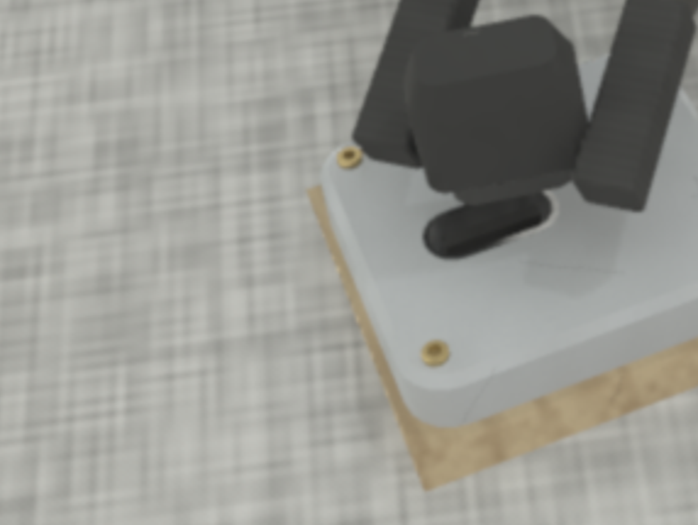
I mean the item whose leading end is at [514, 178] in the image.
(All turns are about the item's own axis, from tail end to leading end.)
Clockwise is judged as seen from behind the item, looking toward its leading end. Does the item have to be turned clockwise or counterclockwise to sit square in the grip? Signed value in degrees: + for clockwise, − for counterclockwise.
28
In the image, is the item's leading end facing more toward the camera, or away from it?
away
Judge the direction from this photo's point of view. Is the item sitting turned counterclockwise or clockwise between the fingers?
counterclockwise
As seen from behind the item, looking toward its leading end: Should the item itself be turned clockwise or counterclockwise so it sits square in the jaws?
clockwise
